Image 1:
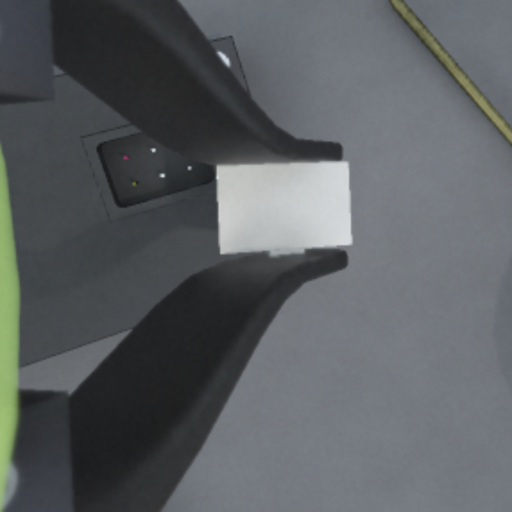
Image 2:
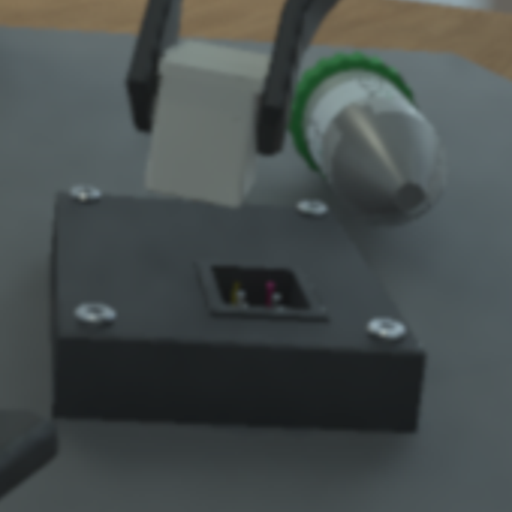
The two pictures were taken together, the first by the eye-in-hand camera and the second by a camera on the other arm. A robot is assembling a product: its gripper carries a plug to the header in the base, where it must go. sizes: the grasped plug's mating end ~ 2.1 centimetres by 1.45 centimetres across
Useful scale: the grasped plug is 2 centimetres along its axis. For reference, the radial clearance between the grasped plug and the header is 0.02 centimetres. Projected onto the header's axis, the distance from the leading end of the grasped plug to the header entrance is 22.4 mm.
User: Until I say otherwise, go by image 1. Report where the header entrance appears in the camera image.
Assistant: x=157, y=163
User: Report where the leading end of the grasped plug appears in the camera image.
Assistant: x=276, y=204
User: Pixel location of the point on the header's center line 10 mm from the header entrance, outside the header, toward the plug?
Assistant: x=154, y=164
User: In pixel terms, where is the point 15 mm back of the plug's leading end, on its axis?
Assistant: x=283, y=205
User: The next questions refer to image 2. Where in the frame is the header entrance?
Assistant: x=259, y=286
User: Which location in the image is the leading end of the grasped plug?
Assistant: x=201, y=183
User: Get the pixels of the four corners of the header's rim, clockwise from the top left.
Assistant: x=209, y=264, x=292, y=268, x=313, y=310, x=223, y=305
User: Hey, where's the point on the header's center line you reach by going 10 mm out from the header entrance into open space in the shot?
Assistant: x=265, y=229
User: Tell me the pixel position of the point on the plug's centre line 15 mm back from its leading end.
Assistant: x=217, y=88
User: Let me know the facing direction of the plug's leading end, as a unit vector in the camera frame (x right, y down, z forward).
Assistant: [-0.17, 0.98, 0.12]
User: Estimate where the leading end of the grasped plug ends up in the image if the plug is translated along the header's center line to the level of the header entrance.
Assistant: x=187, y=323
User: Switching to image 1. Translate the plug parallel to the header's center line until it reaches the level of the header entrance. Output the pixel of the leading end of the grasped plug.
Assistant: x=265, y=196
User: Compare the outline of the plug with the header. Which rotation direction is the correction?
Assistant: Counterclockwise
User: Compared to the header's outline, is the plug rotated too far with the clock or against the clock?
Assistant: with
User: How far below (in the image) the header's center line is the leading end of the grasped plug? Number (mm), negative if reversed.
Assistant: 8.0
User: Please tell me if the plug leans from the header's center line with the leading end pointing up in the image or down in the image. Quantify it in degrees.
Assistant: Down, 4°
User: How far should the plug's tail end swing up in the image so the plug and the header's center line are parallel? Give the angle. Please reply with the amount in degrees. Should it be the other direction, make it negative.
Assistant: -4
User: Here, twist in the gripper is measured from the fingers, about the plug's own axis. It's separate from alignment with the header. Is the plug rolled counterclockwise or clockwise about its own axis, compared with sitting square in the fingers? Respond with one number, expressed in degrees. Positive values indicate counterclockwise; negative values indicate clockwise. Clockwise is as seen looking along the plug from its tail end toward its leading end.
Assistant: 0
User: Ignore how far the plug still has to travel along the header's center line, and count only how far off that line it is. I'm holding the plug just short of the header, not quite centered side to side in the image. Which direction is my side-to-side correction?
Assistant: Leftward.
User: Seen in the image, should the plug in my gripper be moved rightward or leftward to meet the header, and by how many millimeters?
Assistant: Leftward, 23.1 mm
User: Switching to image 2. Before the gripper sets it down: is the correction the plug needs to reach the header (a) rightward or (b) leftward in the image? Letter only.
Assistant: a
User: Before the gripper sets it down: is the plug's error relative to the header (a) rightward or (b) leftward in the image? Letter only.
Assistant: b
